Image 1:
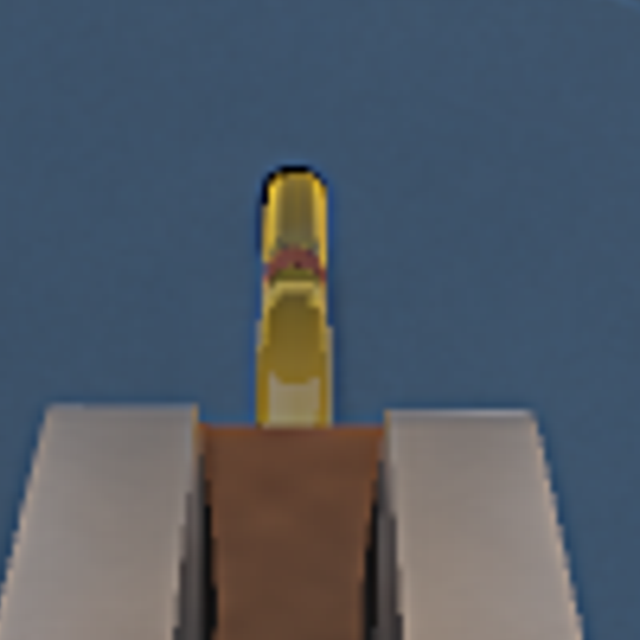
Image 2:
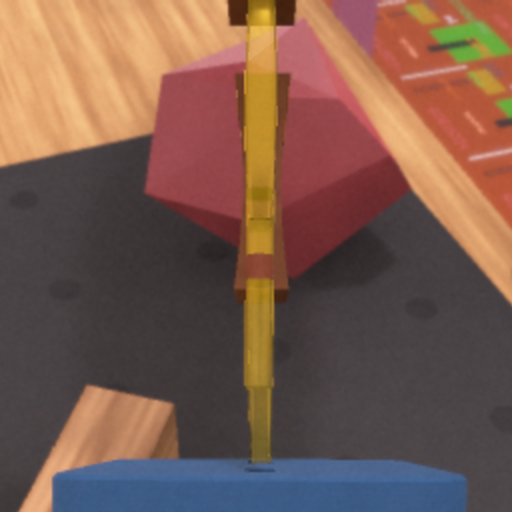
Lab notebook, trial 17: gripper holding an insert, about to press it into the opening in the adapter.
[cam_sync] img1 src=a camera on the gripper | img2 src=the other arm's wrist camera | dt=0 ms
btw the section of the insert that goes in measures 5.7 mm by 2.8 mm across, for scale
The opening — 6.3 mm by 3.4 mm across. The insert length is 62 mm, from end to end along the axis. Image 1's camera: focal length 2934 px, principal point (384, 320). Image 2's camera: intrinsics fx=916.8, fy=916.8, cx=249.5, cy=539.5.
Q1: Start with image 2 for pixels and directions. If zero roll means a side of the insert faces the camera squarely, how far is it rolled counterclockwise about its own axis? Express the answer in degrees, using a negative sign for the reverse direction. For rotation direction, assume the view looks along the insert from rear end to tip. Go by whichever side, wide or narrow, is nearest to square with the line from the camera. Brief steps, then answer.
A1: Across its tip, its midline runs from (245, 388) to (272, 388)
Square to the camera, that would run from (245, 388) to (272, 388)
So it's rolled about 0°
Answer: 0

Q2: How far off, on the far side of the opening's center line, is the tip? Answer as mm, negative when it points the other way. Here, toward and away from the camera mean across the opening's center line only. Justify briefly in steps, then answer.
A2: Image 2: tip at (259, 388), opening at (260, 470)
Image 1: tip at (295, 225), opening at (293, 223)
Let g be the gap along the axis, d the offset away from image 2's camera, and s the offset to the right in image 2
s ≈ -0.2 mm
In image 2 it looks 8.2 mm out along the axis: 1.0 g + 0.05 d = 8.2
In image 1 it looks 0.1 mm out along the axis: 0.35 g + 0.93 d = 0.1
Solving: g = 8.4 mm, d = -3.0 mm
Answer: -3.0

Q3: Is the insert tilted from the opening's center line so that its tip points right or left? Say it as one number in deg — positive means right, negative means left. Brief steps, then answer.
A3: Tip at (259, 388)
30 mm back along its center line: (261, 74)
If it were straight, that would be at (261, 74)
The difference has a component of 0.2 px right
At about 10.34 px/mm, that's 0.2 / 10.34 = 0.0 mm
Its rear end leans asin(0.0 / 30) = 0° that way
Answer: 0

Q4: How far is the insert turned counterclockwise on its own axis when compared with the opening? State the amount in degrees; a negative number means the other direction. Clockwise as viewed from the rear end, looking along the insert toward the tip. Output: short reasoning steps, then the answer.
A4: Across its tip, its midline runs from (245, 388) to (272, 388)
Matched to the opening, that would run from (245, 388) to (272, 388)
So it's rolled about 0°
Answer: 0

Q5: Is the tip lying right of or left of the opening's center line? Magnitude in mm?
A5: left, 0.2 mm
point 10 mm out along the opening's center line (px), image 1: (291, 296)
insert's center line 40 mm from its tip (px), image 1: (289, 622)
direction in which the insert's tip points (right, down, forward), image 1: [-0.02, -0.39, 0.92]
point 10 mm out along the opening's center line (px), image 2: (260, 373)
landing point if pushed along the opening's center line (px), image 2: (258, 471)
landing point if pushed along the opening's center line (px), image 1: (296, 166)

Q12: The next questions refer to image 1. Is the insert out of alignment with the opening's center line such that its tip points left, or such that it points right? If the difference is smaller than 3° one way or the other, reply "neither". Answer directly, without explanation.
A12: neither

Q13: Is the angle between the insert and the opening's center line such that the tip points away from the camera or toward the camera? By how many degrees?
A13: 0°
